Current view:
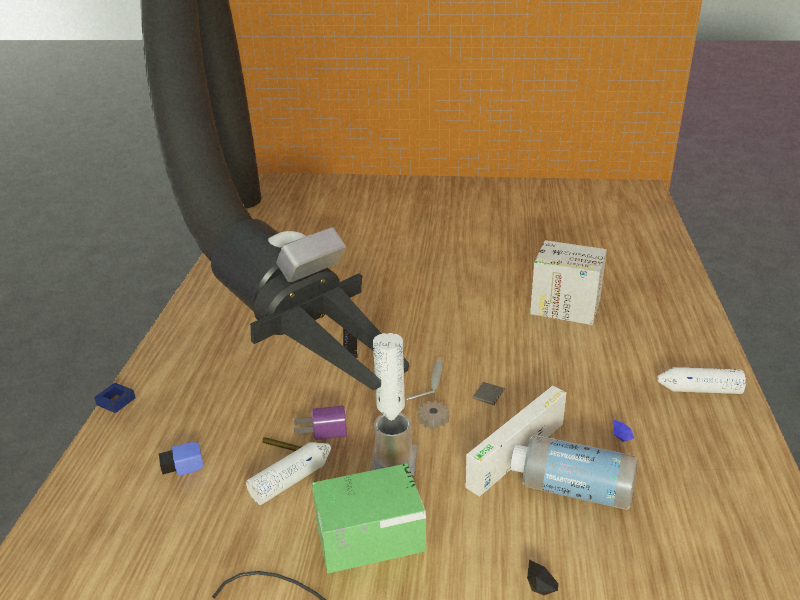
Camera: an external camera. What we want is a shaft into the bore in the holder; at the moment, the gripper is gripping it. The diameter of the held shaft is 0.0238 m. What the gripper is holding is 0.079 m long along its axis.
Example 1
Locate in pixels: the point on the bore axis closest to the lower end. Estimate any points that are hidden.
(392, 418)

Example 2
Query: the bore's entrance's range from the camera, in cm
65.5 cm

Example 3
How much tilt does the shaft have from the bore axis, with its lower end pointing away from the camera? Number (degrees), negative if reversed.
0

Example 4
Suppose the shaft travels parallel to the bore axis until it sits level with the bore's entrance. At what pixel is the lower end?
(391, 423)

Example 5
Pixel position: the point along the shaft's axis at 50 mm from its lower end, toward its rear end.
(389, 370)

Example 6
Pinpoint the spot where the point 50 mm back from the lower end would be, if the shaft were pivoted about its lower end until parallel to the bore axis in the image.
(389, 370)

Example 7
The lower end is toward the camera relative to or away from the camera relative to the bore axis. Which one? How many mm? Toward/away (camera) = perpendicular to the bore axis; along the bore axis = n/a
Away, 1 mm

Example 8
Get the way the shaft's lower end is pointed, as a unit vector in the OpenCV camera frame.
[0.03, 0.85, 0.52]

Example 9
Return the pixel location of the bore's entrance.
(392, 423)
